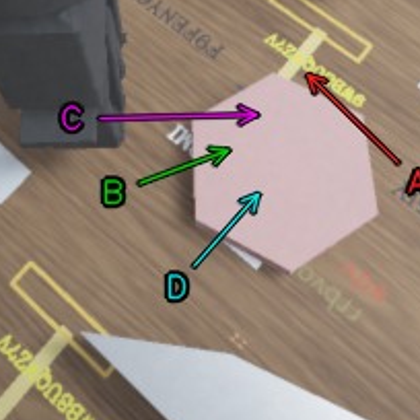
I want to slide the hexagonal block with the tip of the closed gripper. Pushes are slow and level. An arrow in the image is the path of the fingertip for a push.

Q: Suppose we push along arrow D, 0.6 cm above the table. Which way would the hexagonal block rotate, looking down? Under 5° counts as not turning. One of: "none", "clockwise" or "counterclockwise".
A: none
